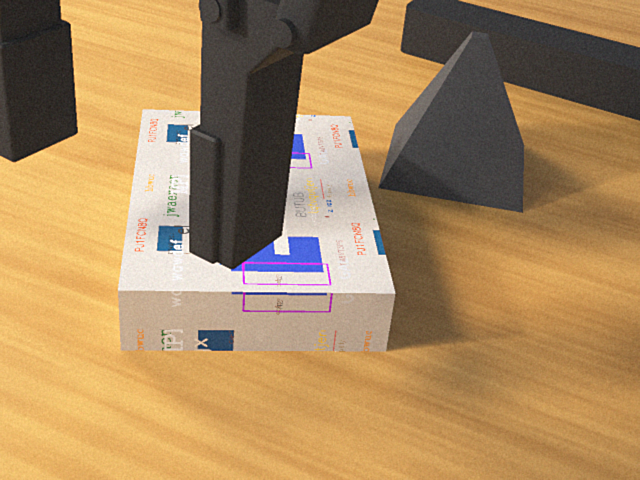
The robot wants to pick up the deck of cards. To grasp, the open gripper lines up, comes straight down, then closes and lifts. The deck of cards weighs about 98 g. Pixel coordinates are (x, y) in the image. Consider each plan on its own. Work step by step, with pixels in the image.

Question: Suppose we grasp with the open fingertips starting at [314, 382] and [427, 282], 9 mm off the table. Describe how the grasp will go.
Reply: Way in: clear.
The fingers overlap it by 10 mm from their tips.
They meet a corner or a slope.
That's too steep for friction to hold.
Answer: It slips out as the fingers close.

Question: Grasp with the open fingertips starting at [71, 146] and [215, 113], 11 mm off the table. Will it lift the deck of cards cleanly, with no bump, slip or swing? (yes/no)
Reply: Way in: clear.
The fingers overlap it by 8 mm from their tips.
They meet a corner or a slope.
That's too steep for friction to hold.
Answer: no
